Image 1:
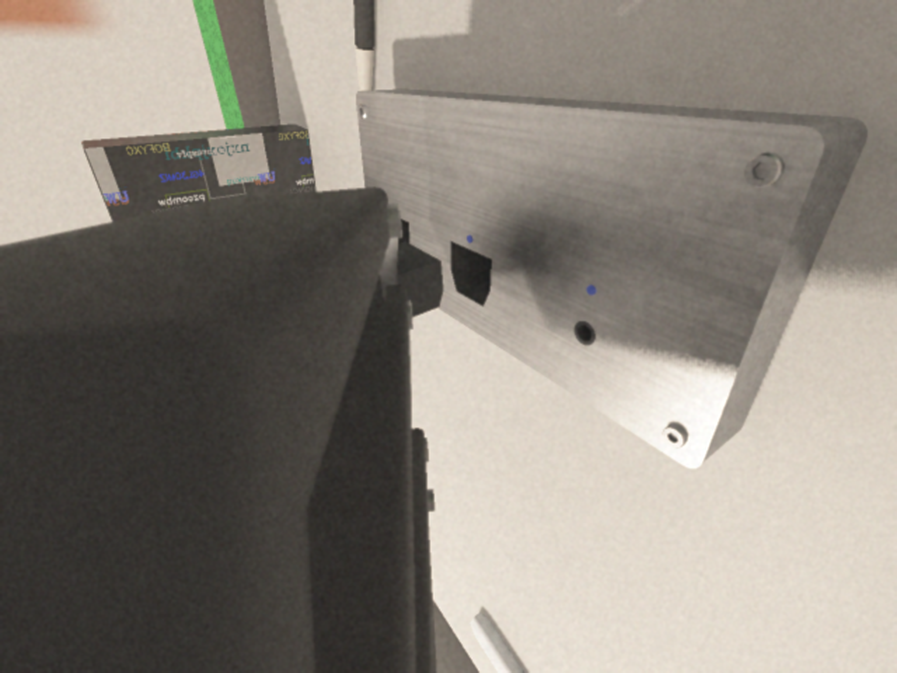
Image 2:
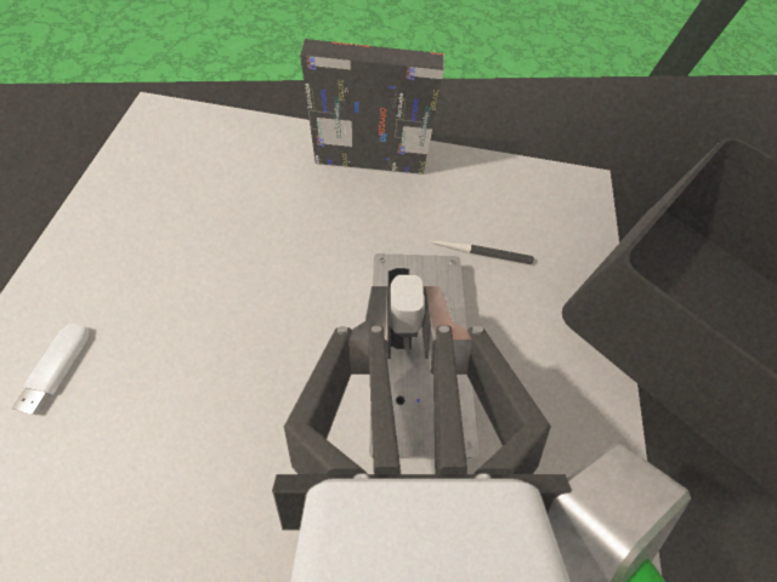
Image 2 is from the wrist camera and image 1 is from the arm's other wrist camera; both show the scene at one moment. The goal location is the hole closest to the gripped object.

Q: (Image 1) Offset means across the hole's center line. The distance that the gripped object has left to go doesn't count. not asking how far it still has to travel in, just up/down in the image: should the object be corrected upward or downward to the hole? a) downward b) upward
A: a
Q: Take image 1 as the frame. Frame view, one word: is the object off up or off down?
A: up
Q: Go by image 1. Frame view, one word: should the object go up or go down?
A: down
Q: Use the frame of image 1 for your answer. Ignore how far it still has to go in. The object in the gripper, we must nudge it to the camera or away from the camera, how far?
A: To the camera, 1.4 mm.
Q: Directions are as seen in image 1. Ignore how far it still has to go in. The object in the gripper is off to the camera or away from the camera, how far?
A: Away from the camera, 1.4 mm.
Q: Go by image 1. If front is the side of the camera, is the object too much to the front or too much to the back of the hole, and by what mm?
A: Too much to the back, 1.4 mm.
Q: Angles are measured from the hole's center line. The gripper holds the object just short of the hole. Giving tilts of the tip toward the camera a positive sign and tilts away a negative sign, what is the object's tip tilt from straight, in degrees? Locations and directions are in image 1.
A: +3°
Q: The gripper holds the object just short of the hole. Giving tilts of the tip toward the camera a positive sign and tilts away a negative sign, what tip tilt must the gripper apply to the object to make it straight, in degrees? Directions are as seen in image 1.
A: -3°
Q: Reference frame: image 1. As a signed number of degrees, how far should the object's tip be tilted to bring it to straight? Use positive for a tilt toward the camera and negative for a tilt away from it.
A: -3°
